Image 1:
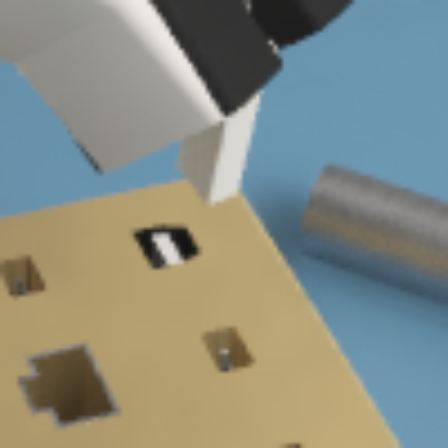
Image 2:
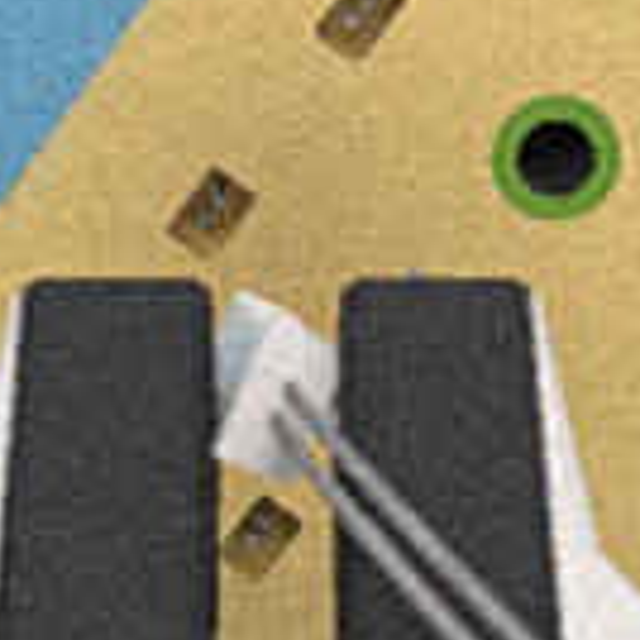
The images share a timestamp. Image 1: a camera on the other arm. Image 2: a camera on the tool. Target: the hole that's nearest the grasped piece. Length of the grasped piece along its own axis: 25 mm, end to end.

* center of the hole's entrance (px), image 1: x=227, y=349
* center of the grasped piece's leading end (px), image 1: x=206, y=180
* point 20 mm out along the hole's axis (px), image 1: x=237, y=230
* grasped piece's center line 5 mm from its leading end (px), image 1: x=212, y=152
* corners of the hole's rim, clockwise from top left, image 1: x=198, y=334, x=234, y=326, x=256, y=364, x=220, y=372
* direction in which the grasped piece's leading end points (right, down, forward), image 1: [0.00, 0.57, 0.82]
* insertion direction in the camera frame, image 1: [0.06, 0.72, 0.69]
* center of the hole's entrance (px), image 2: x=211, y=214
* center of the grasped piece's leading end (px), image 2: x=246, y=346
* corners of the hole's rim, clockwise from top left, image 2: x=213, y=164, x=259, y=197, x=209, y=264, x=162, y=231
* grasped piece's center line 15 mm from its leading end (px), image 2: x=266, y=378
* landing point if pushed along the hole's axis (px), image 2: x=254, y=244
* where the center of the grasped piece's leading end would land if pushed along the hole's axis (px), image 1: x=194, y=357
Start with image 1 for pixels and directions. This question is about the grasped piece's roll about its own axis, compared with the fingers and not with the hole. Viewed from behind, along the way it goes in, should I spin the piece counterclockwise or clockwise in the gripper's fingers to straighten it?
counterclockwise
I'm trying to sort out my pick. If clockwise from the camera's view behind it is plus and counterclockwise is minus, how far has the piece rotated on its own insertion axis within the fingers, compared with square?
24°
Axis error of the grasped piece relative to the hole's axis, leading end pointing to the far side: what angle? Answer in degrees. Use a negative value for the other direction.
+10
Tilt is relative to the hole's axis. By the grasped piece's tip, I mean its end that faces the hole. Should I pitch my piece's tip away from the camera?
No.
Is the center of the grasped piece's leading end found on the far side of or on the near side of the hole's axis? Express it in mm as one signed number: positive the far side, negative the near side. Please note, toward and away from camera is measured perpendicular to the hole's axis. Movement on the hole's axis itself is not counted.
-2
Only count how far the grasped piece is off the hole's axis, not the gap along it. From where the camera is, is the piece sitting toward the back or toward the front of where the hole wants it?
front
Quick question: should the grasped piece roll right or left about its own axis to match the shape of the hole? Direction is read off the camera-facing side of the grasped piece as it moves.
left
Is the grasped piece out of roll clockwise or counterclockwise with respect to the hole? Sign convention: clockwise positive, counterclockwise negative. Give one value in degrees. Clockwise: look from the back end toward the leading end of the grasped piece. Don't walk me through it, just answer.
-12
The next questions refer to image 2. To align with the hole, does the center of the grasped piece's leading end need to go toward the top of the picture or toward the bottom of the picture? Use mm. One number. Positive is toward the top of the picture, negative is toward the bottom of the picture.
+3
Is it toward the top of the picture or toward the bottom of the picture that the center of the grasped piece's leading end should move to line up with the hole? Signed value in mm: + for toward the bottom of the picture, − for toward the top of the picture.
-3
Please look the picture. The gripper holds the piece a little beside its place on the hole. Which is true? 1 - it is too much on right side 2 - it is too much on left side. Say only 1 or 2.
1
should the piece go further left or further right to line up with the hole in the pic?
further left
